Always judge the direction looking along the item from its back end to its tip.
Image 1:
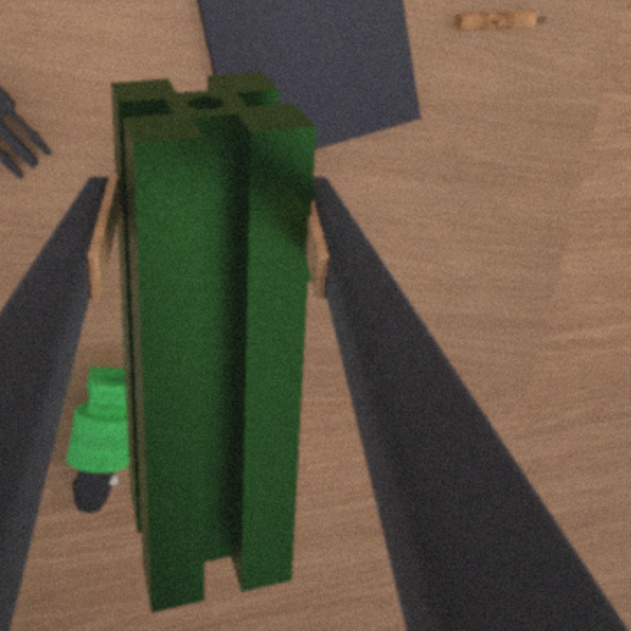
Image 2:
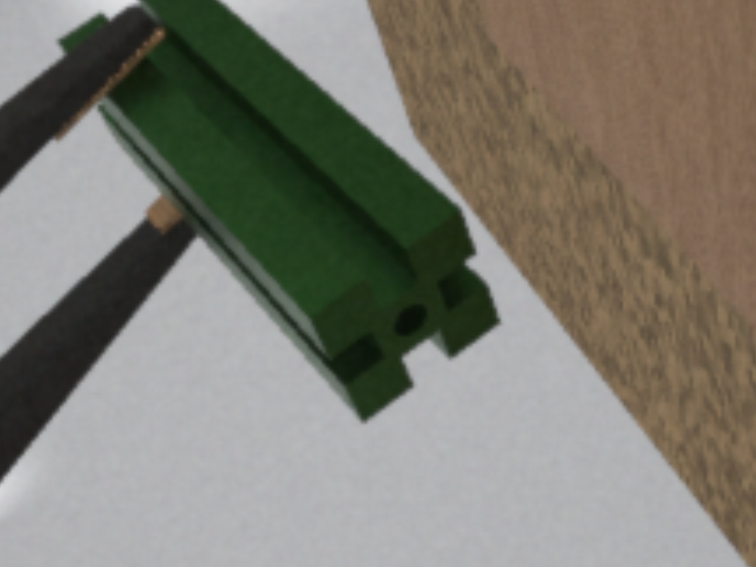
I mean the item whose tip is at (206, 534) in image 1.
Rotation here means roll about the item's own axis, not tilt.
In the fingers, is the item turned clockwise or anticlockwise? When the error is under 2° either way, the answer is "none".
anticlockwise
